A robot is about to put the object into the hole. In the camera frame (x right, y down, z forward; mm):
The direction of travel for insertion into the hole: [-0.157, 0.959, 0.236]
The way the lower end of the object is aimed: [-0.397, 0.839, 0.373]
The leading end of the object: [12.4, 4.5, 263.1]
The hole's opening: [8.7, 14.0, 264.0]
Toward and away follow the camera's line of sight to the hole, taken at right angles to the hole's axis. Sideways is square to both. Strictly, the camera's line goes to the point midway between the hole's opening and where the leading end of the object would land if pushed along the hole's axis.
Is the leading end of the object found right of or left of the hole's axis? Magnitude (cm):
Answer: 0.20 cm right
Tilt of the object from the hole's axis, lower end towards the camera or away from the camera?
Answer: Away
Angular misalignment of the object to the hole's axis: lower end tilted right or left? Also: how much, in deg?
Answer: 15.3° left
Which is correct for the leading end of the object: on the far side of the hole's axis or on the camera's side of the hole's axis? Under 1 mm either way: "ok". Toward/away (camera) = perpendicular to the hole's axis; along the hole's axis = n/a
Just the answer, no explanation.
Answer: Far side
